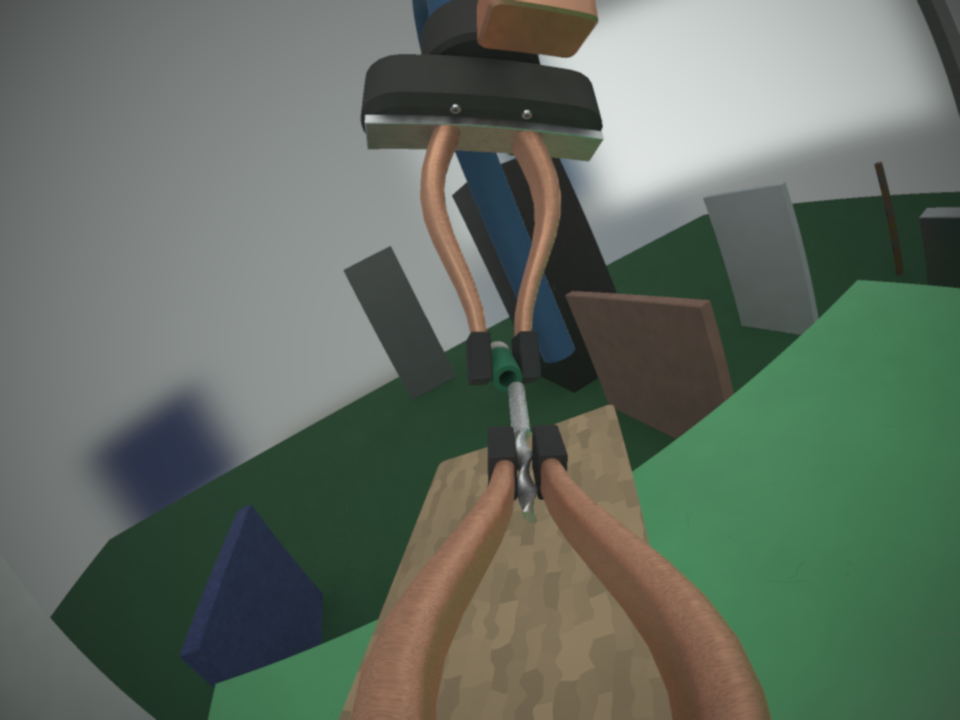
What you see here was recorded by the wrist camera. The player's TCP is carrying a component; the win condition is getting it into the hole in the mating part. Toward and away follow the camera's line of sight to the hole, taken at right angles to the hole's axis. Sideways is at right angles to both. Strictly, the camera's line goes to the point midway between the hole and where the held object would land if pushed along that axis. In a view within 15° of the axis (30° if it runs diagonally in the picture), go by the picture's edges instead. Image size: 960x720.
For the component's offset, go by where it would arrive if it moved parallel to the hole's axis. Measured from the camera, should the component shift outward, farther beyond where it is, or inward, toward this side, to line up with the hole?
Inward
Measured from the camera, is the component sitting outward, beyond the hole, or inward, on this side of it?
Outward
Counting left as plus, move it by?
1.4 mm
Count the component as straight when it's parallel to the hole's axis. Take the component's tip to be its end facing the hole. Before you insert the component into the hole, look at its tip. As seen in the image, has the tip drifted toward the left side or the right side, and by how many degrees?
The right side, 10 degrees
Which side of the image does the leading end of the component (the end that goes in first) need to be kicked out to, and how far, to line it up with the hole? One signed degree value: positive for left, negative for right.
10°
